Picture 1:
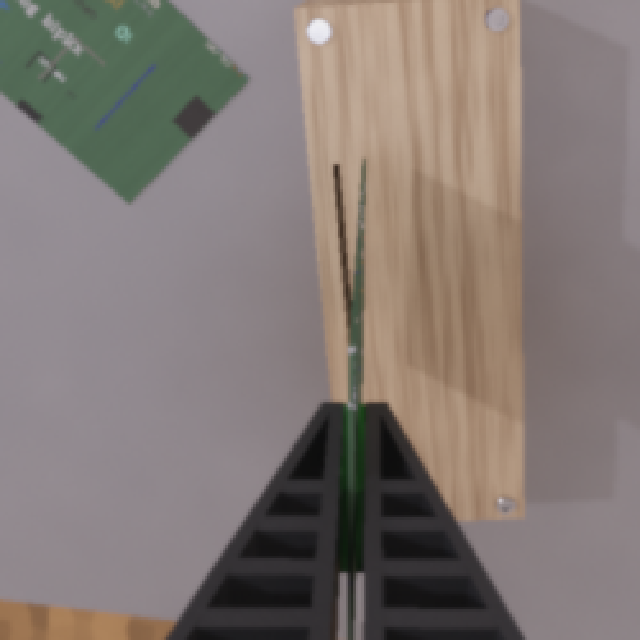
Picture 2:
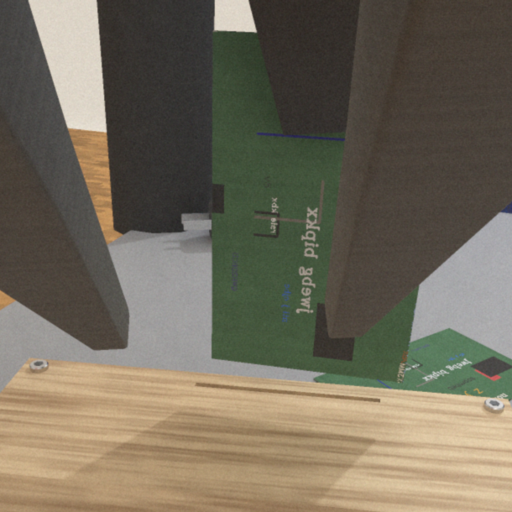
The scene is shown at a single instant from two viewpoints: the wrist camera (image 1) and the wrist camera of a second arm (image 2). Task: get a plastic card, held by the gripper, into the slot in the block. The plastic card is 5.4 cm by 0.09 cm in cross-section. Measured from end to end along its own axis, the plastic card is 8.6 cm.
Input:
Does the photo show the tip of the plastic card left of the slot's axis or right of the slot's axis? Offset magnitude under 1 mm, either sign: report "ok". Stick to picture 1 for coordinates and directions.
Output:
Right

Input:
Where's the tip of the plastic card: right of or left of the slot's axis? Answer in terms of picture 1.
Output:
Right

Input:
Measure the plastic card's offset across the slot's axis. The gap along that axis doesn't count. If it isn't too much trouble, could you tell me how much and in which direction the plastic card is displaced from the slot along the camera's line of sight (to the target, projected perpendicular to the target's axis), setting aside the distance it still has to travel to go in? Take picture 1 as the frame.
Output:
5.6 mm toward the camera

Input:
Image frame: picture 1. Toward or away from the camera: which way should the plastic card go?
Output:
Away from the camera

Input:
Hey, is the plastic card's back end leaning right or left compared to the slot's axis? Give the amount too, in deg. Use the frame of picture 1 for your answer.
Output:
0°

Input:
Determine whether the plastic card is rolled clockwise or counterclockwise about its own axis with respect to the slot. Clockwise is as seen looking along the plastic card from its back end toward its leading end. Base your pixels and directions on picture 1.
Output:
Clockwise
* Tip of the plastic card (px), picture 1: (362, 265)
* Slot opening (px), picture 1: (344, 266)
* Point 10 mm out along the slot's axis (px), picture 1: (343, 282)
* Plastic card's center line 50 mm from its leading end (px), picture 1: (357, 379)
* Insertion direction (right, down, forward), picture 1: [-0.01, -0.29, 0.96]
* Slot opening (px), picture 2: (286, 392)
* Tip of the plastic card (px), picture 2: (305, 370)
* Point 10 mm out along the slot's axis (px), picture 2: (288, 363)
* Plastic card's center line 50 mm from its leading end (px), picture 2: (319, 196)
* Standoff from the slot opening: 11.4 mm
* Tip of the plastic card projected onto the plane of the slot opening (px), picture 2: (302, 403)
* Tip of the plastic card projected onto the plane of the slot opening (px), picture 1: (363, 247)
